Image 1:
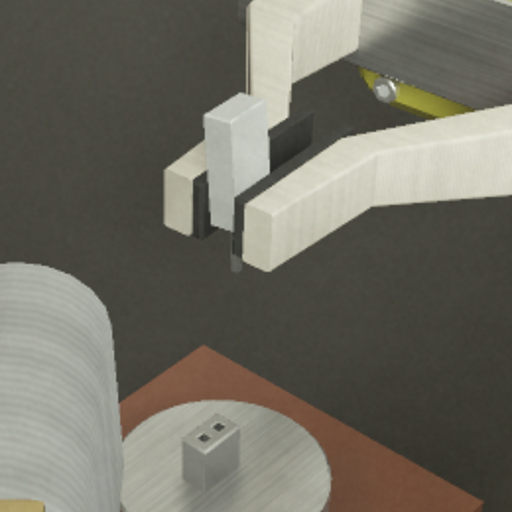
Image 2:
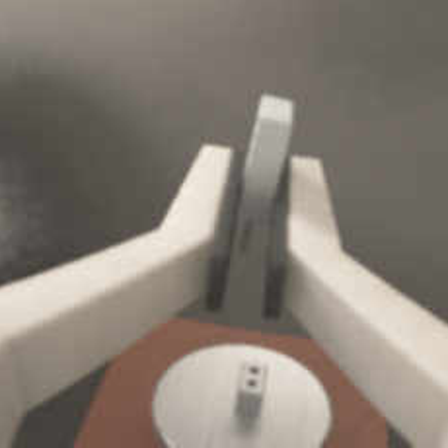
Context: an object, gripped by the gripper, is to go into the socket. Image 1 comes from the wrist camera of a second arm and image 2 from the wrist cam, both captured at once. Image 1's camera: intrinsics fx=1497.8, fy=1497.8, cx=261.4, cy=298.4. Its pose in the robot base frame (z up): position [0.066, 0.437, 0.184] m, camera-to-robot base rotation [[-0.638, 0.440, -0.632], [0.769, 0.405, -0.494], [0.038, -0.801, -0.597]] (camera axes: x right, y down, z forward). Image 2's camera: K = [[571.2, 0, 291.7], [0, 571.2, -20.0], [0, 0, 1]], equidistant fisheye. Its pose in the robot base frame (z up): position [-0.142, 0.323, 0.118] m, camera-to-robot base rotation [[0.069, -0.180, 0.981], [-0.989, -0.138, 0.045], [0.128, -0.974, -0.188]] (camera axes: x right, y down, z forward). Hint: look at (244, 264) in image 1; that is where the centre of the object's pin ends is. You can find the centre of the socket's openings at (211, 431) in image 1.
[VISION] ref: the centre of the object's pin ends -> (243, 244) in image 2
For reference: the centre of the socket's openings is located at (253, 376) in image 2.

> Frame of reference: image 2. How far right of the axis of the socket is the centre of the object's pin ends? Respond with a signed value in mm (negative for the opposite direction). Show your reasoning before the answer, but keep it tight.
Leading end at (243, 244), socket at (253, 376)
Gap along the axis ≈ 33.8 mm
Pushed straight in, it lands at (228, 375)
Its miss has a component of 24.7 px left
Scale that way ≈ 5.29 px/mm
Offset = 24.7 / 5.29 = 4.7 mm
Final answer: -4.7
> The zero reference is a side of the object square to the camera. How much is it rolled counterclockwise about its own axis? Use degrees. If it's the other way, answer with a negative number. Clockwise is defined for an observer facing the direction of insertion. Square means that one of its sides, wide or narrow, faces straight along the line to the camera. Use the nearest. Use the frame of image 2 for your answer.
4
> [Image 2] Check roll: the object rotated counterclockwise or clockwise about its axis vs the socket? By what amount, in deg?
counterclockwise, 3°
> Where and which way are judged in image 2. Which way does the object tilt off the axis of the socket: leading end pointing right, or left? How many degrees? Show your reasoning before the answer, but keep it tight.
Leading end at (243, 244)
20 mm back along its center line: (270, 138)
If it were straight, that would be at (256, 135)
The difference has a component of 14.3 px right
At about 7.01 px/mm, that's 14.3 / 7.01 = 2.0 mm
Its back end leans asin(2.0 / 20) = 6° that way, so its leading end points left
Final answer: left, 6°
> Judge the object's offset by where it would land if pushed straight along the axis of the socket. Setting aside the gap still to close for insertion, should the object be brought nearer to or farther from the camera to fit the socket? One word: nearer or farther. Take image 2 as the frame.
farther
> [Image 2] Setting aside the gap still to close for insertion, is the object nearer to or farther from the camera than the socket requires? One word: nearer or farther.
nearer
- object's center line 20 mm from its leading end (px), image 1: (237, 138)
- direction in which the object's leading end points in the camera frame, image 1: [0.04, 0.84, 0.55]
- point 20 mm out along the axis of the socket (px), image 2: (263, 306)
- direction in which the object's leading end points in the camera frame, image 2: [-0.23, 0.96, 0.19]
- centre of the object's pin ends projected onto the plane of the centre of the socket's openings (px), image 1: (237, 442)
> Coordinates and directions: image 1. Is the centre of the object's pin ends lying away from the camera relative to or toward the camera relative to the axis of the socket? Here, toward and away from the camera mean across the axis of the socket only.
toward
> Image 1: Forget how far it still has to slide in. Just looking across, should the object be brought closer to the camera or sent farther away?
farther away
